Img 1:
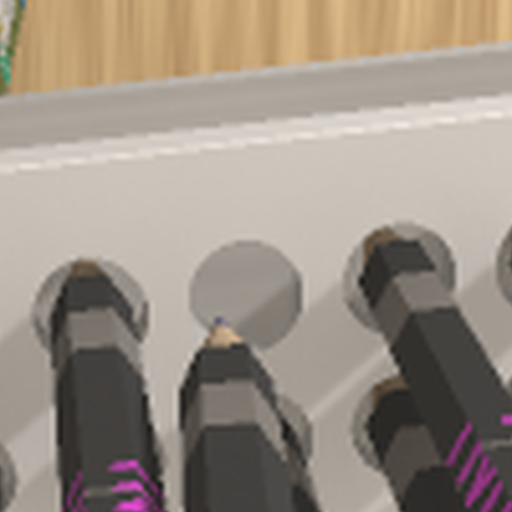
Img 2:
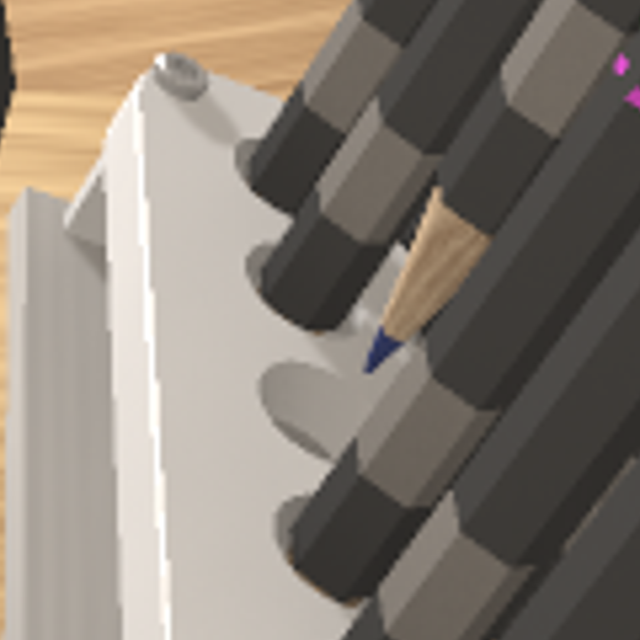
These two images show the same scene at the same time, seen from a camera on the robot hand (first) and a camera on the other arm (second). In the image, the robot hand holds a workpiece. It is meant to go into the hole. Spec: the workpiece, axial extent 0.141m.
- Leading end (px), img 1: (219, 322)
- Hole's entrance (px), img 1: (246, 298)
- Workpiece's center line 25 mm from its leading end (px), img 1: (226, 389)
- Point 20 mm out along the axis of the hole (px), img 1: (264, 353)
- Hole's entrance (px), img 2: (322, 413)
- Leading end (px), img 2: (368, 369)
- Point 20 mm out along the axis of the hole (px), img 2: (421, 270)
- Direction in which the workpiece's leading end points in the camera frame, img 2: [-0.49, 0.75, 0.44]
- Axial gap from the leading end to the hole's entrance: 0.0098 m
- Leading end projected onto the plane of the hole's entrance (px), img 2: (320, 439)
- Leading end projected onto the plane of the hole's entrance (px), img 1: (212, 296)
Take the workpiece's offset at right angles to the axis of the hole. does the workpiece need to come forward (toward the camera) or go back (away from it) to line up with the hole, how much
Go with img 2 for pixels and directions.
back, 4.1 mm
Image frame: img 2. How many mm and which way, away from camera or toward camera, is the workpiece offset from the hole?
4.1 mm toward the camera.
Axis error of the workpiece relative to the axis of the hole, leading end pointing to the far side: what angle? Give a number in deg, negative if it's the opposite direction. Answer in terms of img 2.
4.4
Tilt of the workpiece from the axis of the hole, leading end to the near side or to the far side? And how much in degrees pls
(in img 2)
Far side, 4.4 degrees
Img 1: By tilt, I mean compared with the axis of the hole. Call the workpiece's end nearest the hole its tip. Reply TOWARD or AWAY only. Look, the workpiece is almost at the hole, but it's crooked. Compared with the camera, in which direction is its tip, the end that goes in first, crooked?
AWAY
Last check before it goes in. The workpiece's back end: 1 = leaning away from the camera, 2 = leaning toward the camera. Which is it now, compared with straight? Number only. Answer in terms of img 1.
2
